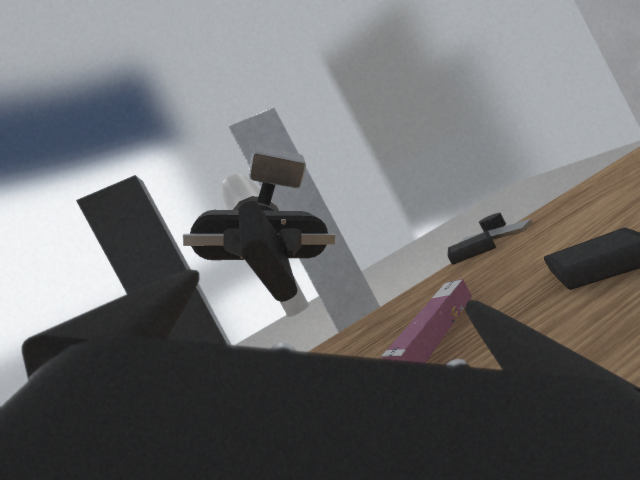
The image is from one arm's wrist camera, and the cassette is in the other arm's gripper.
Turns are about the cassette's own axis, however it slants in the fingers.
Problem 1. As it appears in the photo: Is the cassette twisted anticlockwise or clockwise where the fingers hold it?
Anticlockwise
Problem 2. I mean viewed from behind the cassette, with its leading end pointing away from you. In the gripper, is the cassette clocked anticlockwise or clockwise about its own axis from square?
Clockwise
